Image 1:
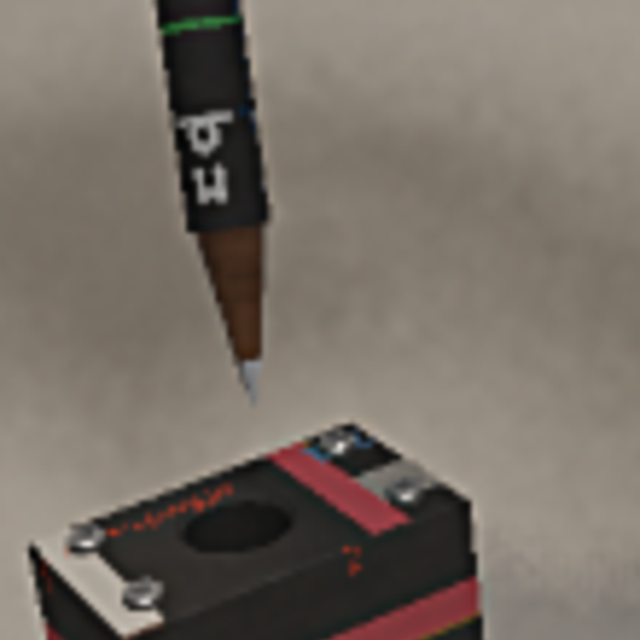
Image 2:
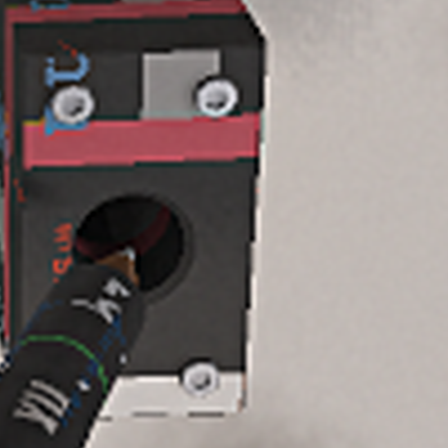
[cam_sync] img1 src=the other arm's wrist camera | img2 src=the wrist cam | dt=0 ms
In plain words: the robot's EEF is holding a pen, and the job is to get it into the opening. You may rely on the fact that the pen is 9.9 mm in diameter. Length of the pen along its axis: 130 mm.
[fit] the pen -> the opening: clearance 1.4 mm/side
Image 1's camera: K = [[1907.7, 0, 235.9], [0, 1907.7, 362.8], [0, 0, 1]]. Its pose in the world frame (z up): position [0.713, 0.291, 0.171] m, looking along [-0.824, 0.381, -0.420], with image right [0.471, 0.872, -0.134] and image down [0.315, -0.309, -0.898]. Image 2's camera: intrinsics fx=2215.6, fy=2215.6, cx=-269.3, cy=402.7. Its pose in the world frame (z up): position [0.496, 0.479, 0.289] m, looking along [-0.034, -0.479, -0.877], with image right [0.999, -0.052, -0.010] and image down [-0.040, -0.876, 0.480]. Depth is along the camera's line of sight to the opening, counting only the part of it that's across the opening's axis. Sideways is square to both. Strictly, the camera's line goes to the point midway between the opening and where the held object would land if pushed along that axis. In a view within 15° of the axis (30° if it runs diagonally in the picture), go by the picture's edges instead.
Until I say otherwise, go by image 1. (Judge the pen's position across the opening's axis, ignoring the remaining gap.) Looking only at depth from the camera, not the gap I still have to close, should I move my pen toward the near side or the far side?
Toward the near side.
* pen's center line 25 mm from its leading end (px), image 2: (87, 324)
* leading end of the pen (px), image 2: (128, 252)
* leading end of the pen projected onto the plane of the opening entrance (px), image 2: (111, 205)
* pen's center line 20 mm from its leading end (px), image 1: (230, 235)
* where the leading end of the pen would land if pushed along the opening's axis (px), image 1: (268, 497)

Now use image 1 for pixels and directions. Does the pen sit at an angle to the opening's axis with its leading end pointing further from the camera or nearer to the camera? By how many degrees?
20° nearer

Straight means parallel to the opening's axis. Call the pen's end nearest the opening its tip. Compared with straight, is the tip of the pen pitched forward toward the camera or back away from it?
The tip is pitched forward toward the camera.
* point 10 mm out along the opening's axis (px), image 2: (143, 289)
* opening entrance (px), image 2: (129, 250)
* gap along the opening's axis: 12.6 mm

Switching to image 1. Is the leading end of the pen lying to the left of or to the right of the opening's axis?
right
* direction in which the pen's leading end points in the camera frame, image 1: [0.14, 0.99, 0.09]
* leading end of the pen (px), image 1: (254, 404)
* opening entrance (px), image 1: (235, 520)
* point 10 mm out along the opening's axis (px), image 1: (224, 446)

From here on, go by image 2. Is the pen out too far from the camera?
No

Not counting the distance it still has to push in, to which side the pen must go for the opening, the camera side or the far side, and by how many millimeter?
To the far side, 6.1 mm.

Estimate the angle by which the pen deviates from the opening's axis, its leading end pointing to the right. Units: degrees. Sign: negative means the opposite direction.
14

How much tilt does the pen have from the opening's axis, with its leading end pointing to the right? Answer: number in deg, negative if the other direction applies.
14
